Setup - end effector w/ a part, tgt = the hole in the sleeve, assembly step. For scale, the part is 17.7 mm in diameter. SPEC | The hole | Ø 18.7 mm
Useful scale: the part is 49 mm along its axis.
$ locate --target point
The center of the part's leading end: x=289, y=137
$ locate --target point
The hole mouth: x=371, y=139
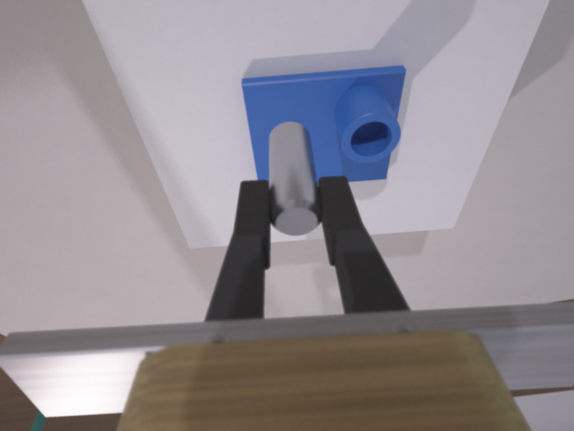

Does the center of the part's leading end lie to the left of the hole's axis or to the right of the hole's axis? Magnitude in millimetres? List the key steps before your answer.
Tip at x=289, y=137, hole at x=371, y=139
Gap along the axis ≈ 6.2 mm
Pushed straight in, it lands at x=288, y=129
Its miss has a component of 78.0 px left
Scale that way ≈ 2.27 px/mm
Offset = 78.0 / 2.27 = 34.4 mm
So: left, 34.4 mm
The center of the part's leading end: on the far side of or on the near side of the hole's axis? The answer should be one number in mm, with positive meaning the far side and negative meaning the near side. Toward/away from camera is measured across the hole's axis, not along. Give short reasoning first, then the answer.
Tip at x=289, y=137, hole at x=371, y=139
Gap along the axis ≈ 6.2 mm
Pushed straight in, it lands at x=288, y=129
Its miss has a component of 30.8 px to the near side
Scale that way ≈ 1.88 px/mm
Offset = 30.8 / 1.88 = 16.4 mm
So: -16.4
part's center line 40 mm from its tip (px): x=295, y=203
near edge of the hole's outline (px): x=368, y=122
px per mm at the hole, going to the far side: 1.8
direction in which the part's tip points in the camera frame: [-0.05, -0.72, 0.69]
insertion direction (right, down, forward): [-0.05, -0.72, 0.69]
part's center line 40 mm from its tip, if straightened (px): x=295, y=203
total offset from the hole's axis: 38.0 mm
